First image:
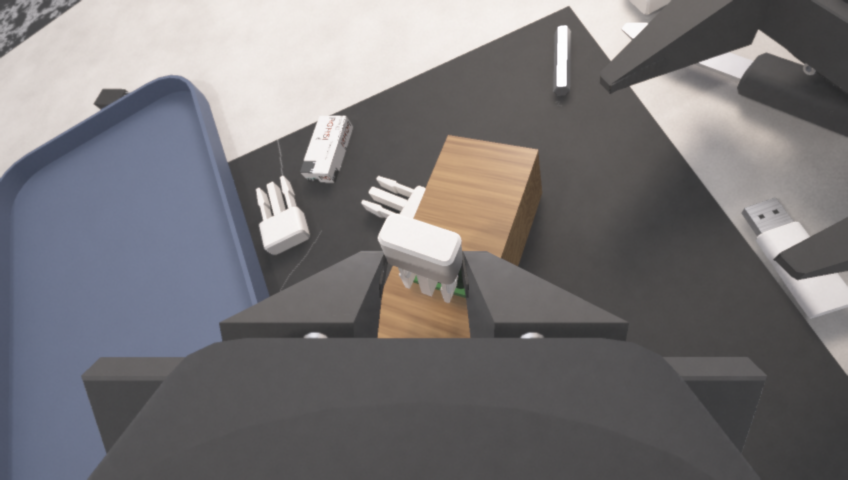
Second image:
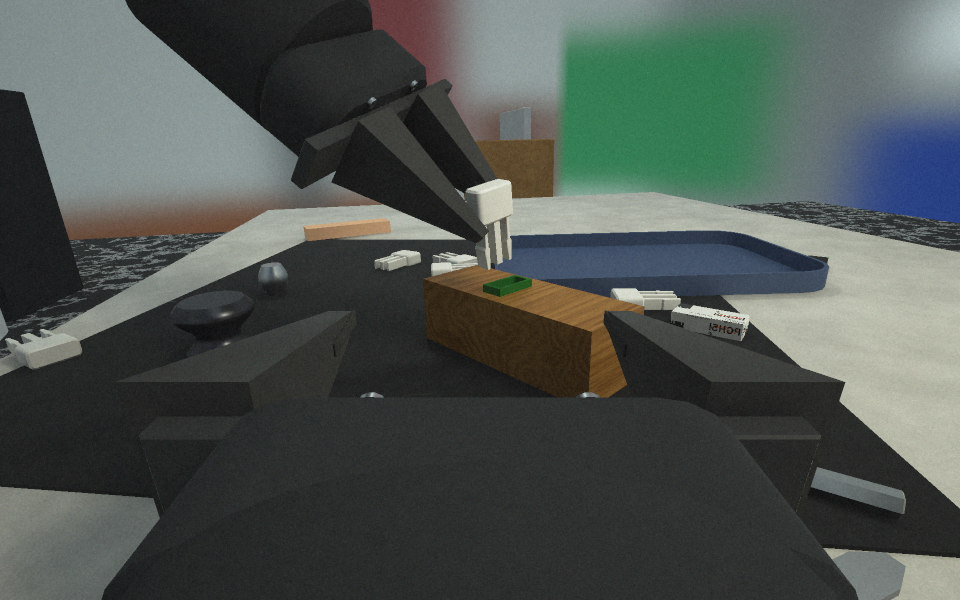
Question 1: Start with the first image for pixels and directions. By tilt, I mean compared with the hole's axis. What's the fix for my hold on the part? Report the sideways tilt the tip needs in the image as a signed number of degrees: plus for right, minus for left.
10°
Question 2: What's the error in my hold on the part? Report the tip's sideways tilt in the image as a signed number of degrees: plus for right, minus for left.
-10°
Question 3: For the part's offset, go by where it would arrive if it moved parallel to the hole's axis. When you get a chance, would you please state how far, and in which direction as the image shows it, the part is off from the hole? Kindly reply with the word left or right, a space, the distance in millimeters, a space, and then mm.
left 2.6 mm
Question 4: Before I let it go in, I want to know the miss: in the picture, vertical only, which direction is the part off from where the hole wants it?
Down
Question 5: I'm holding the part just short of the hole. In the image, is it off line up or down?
down
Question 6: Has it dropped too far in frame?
Yes
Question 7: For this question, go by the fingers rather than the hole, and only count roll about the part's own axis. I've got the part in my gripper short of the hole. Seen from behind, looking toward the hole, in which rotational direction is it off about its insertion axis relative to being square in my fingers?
Clockwise
